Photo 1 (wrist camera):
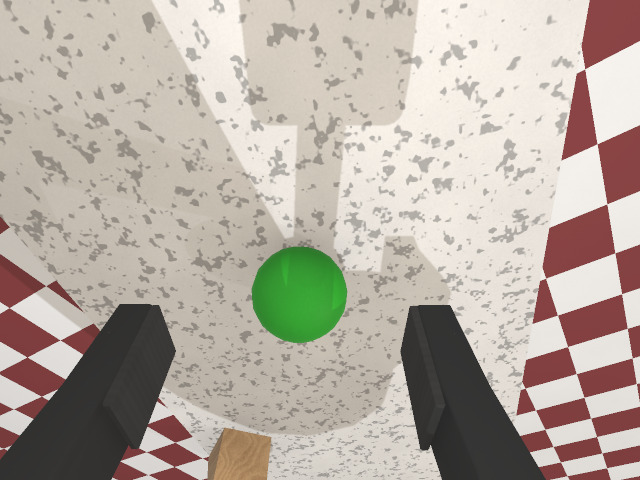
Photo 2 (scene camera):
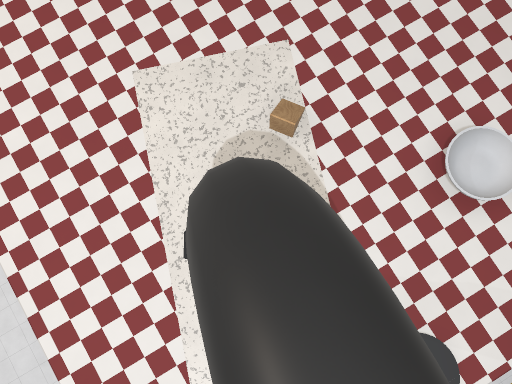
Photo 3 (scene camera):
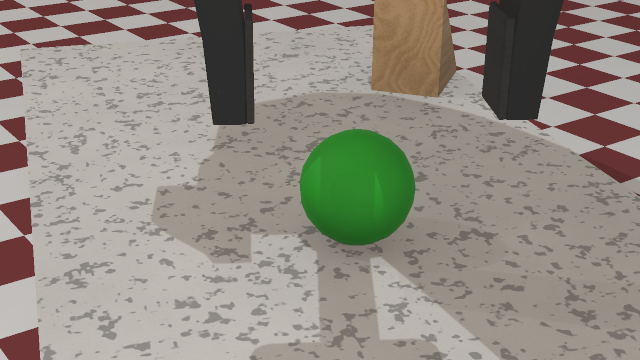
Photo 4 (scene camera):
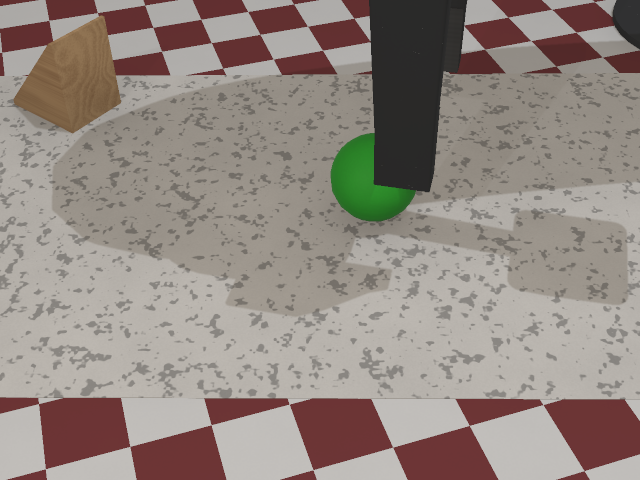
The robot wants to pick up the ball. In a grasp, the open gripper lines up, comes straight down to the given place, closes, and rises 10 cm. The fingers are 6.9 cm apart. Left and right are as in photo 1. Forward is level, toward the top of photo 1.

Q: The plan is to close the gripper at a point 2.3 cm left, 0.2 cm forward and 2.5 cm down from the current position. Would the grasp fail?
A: Yes
